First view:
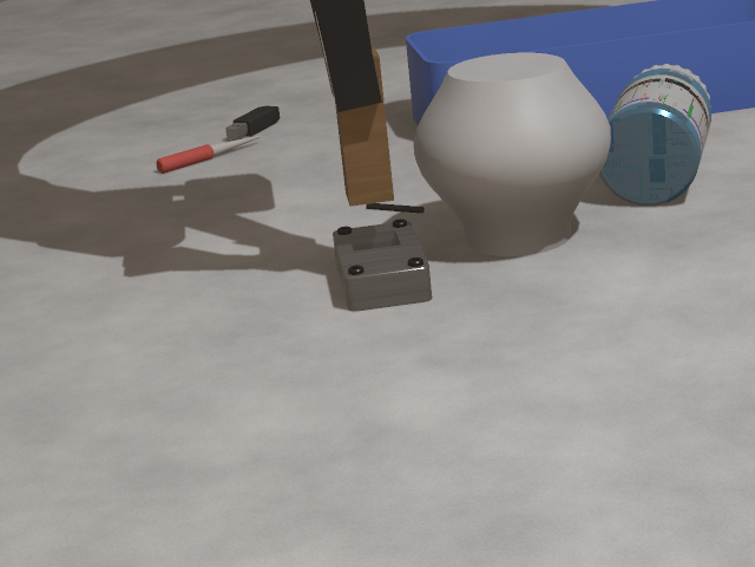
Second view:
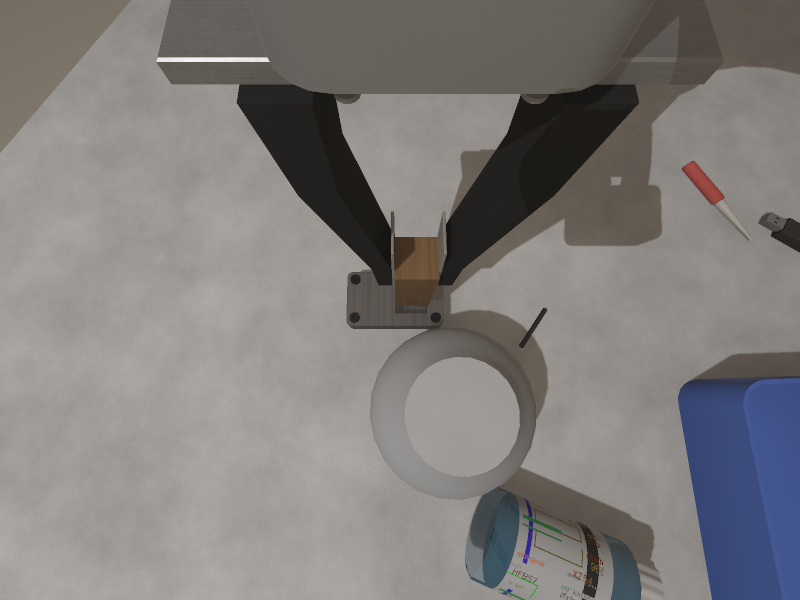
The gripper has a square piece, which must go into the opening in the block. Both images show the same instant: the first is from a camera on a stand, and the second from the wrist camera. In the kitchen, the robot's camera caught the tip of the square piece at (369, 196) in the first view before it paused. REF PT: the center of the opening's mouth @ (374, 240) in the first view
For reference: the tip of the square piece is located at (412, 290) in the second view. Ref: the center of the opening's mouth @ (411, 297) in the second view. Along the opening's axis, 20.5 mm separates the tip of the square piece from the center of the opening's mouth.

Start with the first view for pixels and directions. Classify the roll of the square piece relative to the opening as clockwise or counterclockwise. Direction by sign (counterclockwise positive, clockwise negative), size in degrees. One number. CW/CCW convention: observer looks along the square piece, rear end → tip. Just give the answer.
0
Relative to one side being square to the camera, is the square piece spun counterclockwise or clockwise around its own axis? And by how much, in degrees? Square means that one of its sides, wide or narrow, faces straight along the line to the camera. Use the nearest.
4° counterclockwise
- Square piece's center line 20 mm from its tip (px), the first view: (364, 153)
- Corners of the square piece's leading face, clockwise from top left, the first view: (345, 193), (388, 187), (394, 200), (349, 206)
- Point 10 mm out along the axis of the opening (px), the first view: (372, 219)
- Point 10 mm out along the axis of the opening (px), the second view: (411, 294)
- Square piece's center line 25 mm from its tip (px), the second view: (413, 280)
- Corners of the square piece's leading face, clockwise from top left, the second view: (395, 274), (427, 274), (428, 306), (395, 306)
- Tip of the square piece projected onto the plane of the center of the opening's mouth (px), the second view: (411, 297)
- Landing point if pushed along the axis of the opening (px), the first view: (374, 240)
